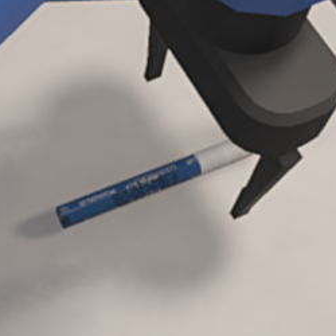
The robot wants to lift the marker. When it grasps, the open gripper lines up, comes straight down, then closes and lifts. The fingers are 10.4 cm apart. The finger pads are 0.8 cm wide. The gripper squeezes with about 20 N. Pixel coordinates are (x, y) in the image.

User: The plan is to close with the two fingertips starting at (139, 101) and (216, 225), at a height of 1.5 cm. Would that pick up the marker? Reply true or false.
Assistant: false
